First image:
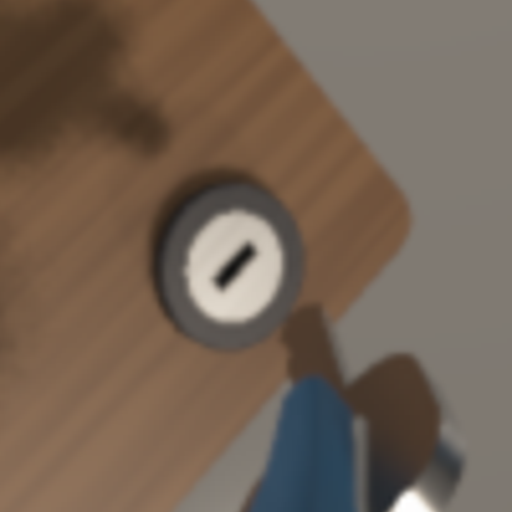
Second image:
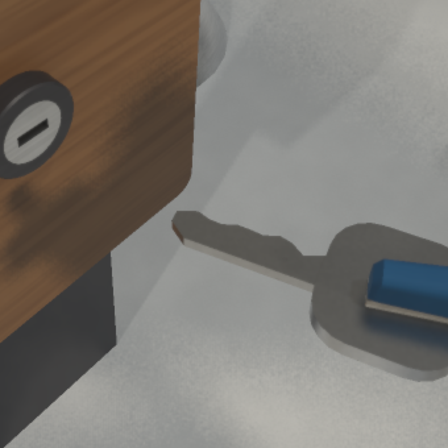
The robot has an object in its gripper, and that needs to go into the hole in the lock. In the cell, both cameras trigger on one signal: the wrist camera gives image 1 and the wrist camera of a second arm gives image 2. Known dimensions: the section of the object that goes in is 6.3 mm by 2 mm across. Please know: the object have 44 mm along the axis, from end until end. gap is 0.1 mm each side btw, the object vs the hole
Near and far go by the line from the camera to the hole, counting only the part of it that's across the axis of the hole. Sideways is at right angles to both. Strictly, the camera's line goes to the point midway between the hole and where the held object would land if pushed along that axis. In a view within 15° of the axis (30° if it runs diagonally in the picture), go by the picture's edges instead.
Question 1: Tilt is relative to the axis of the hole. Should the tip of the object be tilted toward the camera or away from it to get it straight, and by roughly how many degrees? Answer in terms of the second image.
Away from the camera, 8°

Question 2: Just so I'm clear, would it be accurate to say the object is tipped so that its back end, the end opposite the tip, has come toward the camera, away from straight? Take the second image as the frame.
No

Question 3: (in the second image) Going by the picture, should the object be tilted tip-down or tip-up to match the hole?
tip-up

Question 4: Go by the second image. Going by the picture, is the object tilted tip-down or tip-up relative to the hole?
tip-down

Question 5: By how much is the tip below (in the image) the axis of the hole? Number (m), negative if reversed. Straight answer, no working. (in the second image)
-0.003

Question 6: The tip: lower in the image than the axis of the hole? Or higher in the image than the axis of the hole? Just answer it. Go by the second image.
higher

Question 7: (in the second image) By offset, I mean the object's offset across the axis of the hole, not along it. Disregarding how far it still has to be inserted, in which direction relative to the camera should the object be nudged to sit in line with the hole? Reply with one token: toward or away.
toward

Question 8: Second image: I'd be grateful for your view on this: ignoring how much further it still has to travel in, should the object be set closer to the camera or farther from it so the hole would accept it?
closer

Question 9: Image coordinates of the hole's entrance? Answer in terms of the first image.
(235, 266)

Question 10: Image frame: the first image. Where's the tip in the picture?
(298, 320)

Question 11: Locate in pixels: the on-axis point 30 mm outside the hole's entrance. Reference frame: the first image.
(320, 296)

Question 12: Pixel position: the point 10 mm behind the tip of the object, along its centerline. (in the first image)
(310, 362)

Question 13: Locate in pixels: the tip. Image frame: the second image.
(174, 219)

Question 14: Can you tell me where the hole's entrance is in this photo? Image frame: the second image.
(33, 132)

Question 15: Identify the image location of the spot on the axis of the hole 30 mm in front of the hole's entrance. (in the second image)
(162, 234)

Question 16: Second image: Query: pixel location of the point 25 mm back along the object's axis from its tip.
(334, 276)

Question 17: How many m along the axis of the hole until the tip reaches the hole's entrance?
0.029 m

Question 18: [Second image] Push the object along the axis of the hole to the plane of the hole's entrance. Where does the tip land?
(47, 122)

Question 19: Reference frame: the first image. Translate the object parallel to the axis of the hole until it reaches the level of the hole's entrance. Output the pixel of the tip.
(216, 286)

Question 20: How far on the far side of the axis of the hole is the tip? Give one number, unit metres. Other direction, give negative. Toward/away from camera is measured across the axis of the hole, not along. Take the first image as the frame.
-0.001

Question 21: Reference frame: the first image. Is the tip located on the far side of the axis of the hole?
no

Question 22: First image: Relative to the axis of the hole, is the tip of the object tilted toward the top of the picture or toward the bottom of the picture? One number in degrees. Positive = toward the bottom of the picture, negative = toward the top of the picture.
-17

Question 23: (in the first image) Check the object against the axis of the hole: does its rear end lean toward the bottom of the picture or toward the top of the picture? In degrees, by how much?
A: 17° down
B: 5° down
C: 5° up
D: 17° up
A
